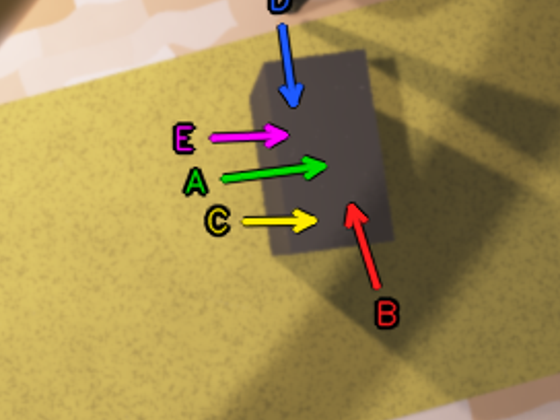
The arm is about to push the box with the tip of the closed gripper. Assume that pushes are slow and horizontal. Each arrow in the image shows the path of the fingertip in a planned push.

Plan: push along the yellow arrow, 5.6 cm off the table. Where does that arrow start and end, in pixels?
From (245, 221) to (312, 220)

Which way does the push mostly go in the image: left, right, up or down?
right

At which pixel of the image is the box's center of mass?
(314, 161)

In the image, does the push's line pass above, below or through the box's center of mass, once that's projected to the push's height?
Below it

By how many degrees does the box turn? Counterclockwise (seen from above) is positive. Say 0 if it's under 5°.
17
